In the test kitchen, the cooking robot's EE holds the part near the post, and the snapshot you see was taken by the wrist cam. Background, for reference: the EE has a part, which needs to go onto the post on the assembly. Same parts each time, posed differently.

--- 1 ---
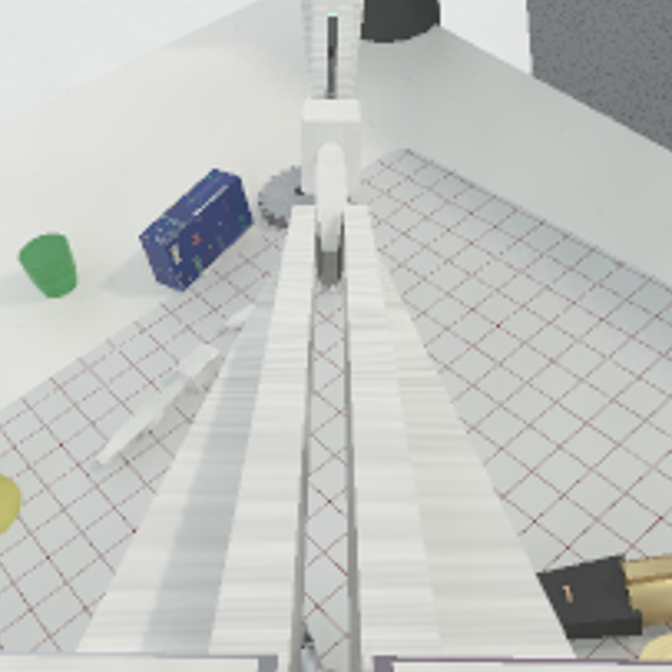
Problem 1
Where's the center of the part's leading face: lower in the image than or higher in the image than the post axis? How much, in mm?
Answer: 0.0 mm
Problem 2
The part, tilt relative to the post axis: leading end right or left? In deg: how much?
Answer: 0°
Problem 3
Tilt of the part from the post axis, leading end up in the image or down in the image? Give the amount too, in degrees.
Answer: 0°
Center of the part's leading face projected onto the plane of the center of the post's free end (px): [331, 104]

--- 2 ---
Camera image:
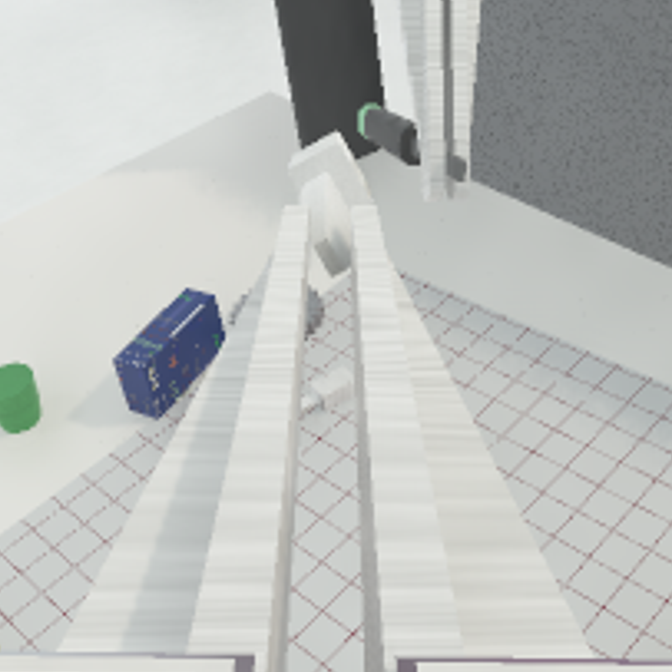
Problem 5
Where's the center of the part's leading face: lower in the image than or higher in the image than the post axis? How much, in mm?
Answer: 1.2 mm higher
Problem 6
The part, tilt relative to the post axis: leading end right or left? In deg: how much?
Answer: 7° right
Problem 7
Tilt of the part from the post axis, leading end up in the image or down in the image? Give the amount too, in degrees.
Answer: 1° up
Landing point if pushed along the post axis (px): [326, 167]

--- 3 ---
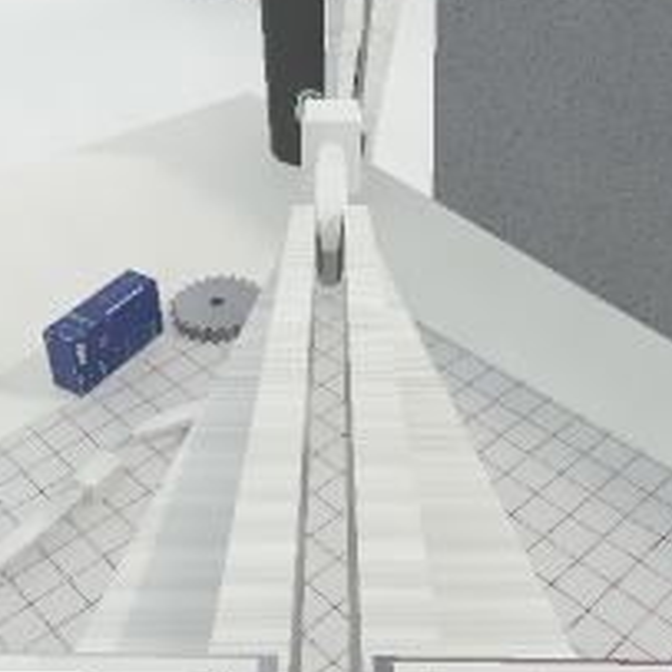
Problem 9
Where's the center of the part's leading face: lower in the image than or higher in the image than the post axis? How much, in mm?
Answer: 3.4 mm higher
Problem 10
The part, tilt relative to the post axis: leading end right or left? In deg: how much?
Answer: 6° right
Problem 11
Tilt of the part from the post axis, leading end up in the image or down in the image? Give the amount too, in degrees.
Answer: 8° up
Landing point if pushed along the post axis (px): [328, 129]

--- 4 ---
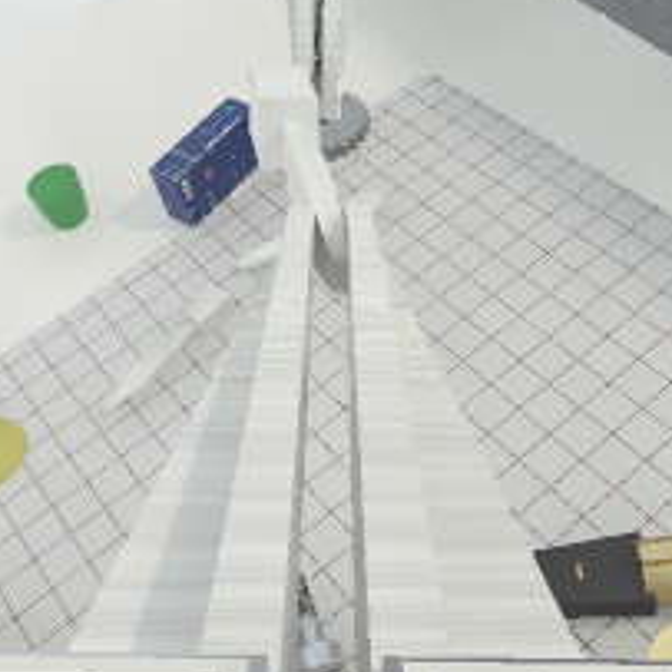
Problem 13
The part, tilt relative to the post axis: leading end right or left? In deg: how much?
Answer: 11° left
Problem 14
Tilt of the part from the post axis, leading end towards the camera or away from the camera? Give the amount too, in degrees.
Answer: 3° away
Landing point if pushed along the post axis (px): [277, 98]

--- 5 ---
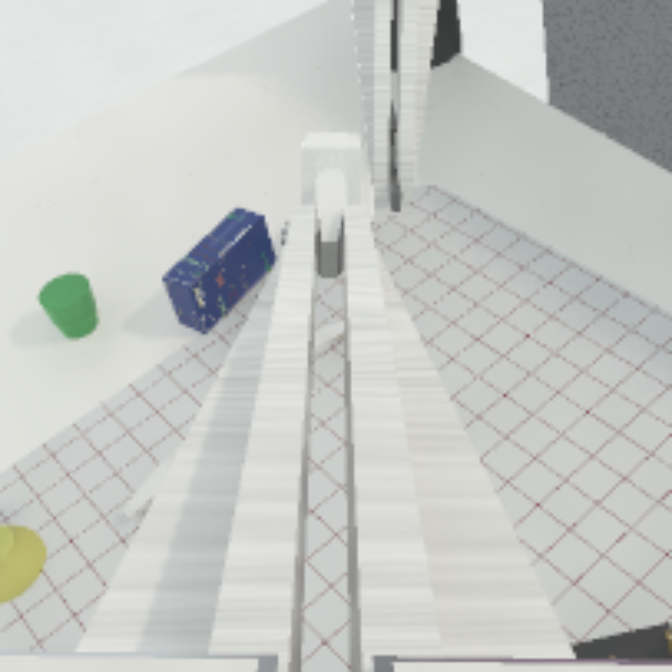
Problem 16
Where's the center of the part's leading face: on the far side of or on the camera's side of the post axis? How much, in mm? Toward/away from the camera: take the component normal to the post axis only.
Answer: 13.1 mm to the camera's side
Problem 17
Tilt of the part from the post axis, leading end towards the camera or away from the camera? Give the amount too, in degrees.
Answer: 6° away
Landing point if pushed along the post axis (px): [332, 152]

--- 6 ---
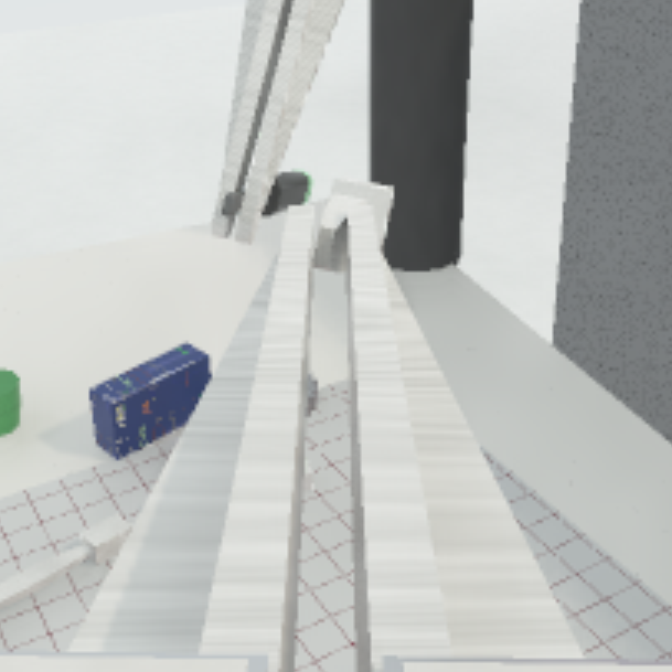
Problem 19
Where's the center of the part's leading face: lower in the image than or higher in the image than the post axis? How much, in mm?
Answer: 1.9 mm lower
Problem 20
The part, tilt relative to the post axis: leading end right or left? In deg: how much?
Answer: 0°
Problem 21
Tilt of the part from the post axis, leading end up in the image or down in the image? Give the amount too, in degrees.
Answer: 0°
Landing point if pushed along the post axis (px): [363, 214]

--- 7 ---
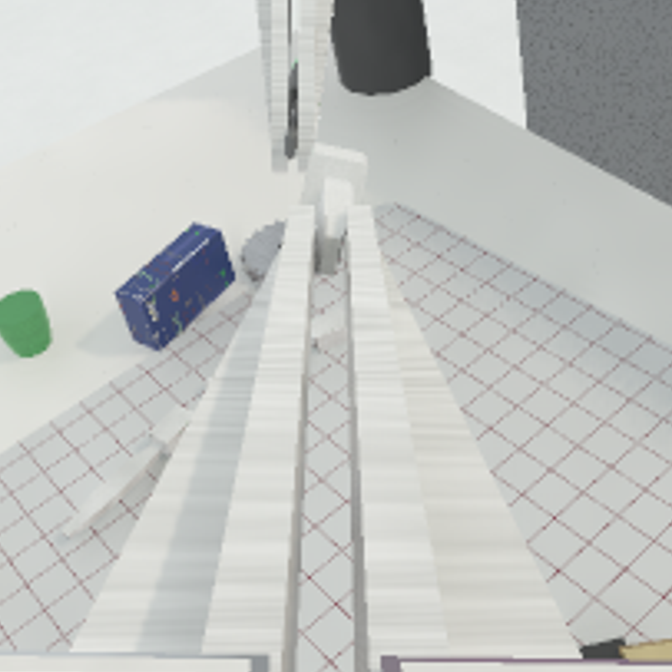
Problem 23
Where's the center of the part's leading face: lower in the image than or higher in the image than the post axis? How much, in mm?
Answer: 6.7 mm lower
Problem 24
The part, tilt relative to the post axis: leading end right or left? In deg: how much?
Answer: 0°
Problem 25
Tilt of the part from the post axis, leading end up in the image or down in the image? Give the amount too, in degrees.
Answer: 5° down
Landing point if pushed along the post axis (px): [332, 177]

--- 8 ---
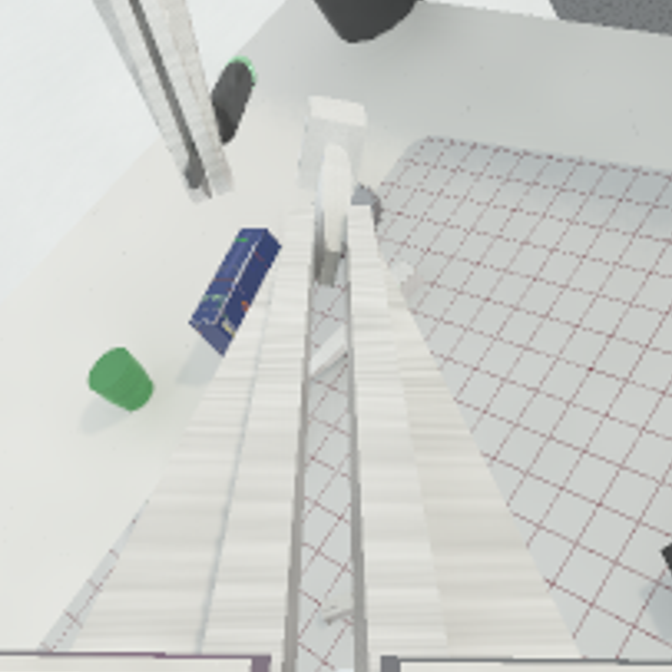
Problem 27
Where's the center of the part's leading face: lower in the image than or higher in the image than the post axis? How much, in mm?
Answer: 10.5 mm higher
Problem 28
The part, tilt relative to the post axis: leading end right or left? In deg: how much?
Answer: 0°
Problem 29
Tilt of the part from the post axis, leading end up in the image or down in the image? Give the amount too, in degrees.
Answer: 0°
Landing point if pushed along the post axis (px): [331, 131]
